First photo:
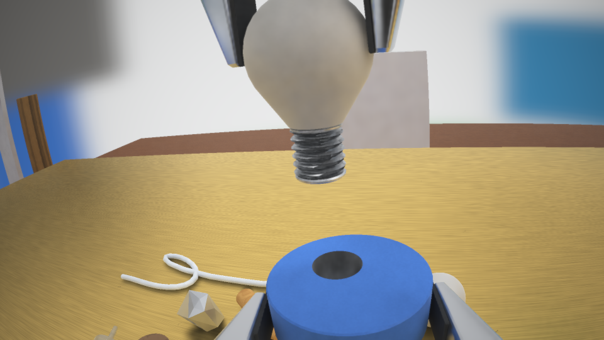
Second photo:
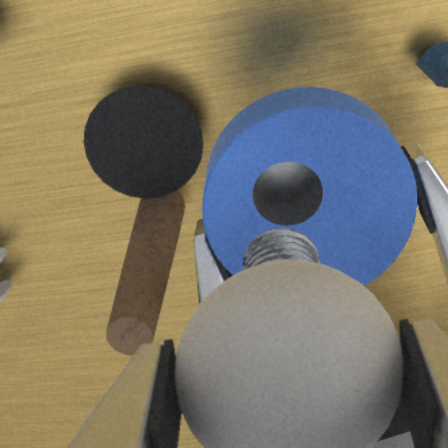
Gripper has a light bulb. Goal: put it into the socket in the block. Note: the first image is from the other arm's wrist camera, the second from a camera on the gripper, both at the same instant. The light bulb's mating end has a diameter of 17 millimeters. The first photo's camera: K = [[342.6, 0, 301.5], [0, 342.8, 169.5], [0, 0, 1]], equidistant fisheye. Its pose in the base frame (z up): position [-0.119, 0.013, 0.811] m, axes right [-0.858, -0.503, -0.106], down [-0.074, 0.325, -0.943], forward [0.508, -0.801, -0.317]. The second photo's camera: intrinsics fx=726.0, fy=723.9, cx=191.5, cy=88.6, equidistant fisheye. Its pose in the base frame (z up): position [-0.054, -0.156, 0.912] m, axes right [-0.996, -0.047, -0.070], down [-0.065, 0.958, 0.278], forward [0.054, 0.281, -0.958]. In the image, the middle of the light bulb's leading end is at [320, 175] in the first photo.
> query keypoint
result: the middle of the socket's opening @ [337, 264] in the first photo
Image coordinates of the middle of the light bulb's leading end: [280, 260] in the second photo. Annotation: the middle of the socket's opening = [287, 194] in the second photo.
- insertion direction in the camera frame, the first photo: [0.11, 0.94, 0.31]
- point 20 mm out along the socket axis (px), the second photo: [292, 228]
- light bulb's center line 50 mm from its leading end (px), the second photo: [291, 412]
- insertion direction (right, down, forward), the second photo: [0.07, -0.27, 0.96]
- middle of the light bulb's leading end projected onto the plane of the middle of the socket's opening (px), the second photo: [275, 196]
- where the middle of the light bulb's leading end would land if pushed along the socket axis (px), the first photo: [328, 263]

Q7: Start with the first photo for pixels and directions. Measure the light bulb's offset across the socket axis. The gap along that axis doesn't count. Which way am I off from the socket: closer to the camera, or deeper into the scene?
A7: Deeper into the scene.

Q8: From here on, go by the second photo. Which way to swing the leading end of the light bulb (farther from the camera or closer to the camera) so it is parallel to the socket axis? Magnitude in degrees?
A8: 0°
